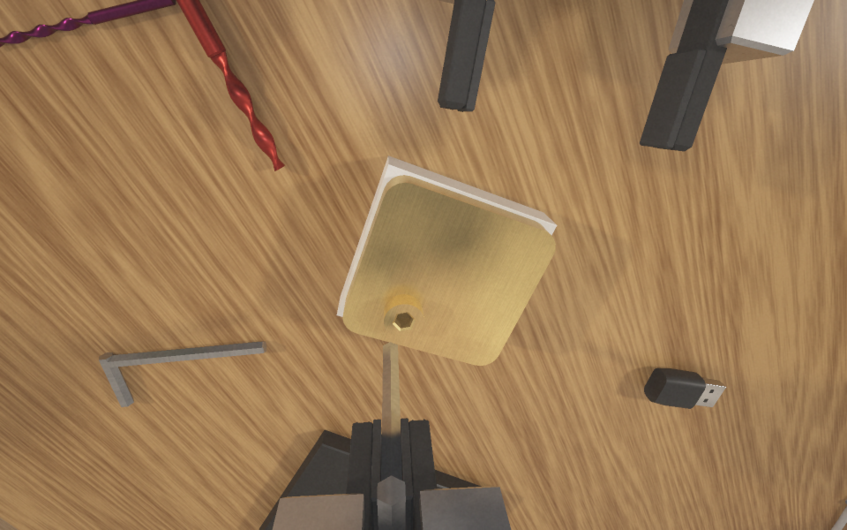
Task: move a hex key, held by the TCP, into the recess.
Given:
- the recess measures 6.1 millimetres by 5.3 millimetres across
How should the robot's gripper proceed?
Swing the hex key's back end 4° to the near side, pivoting on its tip. Roll it 20° clockwise, as seen from its back end. Shift the hex key 4.5 mm right and 4.5 mm to the near side. Then slide it straight in.
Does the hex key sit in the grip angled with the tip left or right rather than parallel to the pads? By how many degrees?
0°
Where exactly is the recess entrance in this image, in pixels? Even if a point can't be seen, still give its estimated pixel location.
(404,321)
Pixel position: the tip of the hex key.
(390,347)
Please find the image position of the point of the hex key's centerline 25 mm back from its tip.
(391,412)
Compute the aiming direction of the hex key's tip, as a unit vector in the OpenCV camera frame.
[-0.07, -0.49, 0.87]
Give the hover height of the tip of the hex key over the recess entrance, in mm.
7.2
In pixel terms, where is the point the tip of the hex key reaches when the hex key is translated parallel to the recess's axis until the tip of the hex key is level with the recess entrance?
(390,334)
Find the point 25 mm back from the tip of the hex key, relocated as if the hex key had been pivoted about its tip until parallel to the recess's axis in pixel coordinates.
(391,407)
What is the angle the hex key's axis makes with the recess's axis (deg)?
4
